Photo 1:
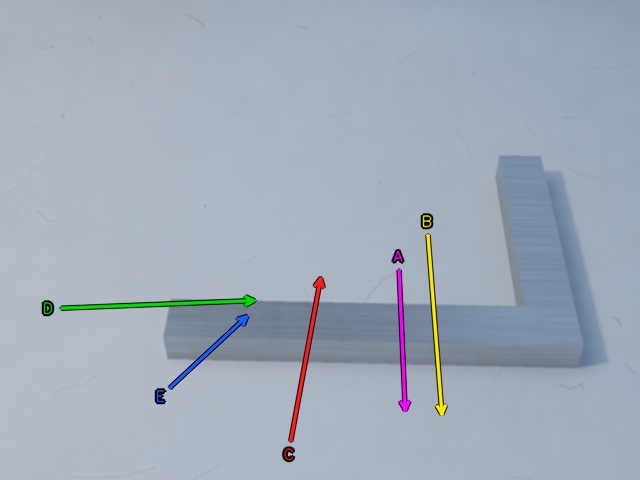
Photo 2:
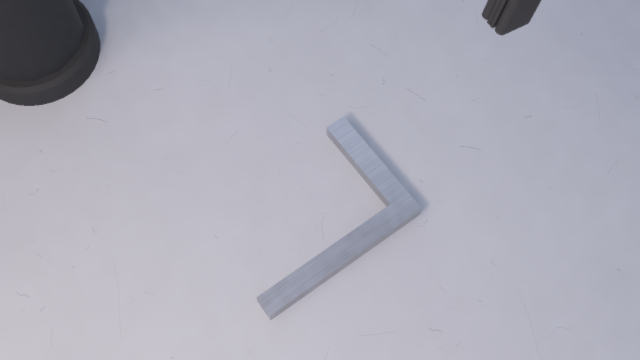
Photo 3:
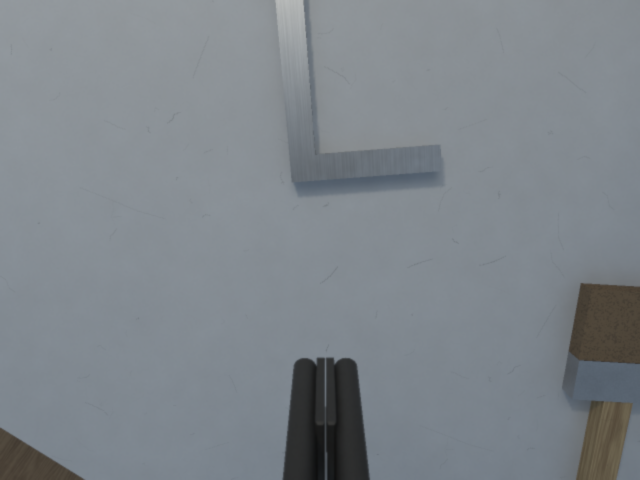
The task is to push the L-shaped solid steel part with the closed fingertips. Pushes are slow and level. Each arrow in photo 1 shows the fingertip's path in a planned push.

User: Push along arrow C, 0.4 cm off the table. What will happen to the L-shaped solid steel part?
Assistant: It slides, and turns clockwise by about 30° (seen from above).
